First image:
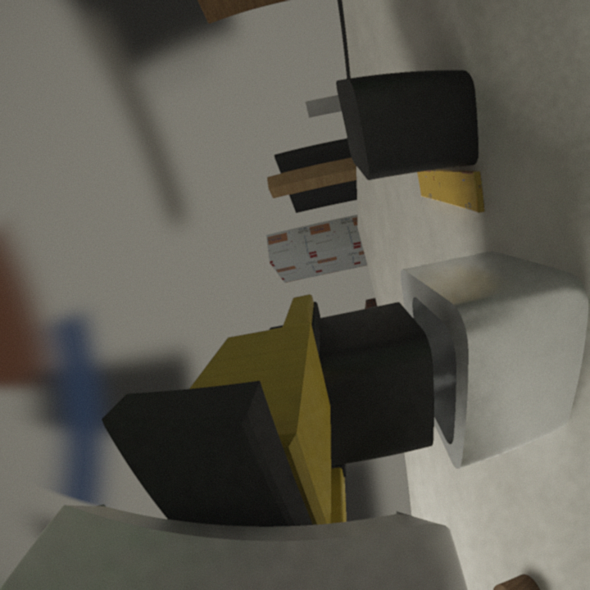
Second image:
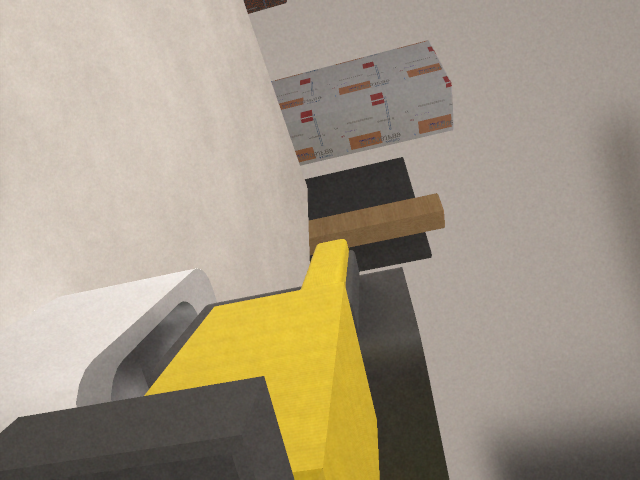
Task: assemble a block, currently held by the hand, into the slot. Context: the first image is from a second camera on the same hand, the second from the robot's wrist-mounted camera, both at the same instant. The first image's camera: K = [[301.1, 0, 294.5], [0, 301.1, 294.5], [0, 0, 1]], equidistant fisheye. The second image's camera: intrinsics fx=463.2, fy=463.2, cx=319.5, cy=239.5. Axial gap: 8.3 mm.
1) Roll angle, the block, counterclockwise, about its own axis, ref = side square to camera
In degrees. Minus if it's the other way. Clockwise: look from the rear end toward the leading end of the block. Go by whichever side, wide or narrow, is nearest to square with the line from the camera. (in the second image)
32

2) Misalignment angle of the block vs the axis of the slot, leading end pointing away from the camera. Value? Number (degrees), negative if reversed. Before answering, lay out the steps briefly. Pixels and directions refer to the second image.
If it were straight, the block would be seen about 66° from end-on
It's seen about 66° from end-on
Its rear end leans 66 - 66 = 0°
=> 0

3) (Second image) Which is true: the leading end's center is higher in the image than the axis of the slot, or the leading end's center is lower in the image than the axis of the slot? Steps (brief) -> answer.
Leading end at [211, 414], slot at [184, 414]
Gap along the axis ≈ 8.3 mm
Pushed straight in, it lands at [184, 419]
Its miss has a component of 4.5 px down in the image
Scale that way ≈ 3.68 px/mm
Offset = 4.5 / 3.68 = 1.2 mm
=> lower

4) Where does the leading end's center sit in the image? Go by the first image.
[415, 370]

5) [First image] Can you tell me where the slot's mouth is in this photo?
[432, 367]

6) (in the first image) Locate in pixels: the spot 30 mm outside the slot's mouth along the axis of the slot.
[367, 382]

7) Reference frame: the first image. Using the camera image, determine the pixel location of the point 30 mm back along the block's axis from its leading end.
[347, 385]

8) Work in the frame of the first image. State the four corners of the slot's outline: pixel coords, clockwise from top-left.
[410, 291], [455, 333], [452, 454], [419, 386]

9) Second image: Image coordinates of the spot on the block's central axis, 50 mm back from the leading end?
[385, 387]

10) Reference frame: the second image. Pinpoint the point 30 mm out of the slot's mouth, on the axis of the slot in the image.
[284, 398]

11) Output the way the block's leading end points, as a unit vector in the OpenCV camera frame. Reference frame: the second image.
[-0.97, 0.20, 0.14]

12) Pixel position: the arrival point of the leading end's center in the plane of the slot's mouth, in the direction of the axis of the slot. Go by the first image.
[433, 366]

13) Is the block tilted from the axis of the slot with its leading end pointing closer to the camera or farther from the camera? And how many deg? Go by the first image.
0°

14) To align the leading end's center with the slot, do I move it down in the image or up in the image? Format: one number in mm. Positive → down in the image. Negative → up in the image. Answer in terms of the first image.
0.4
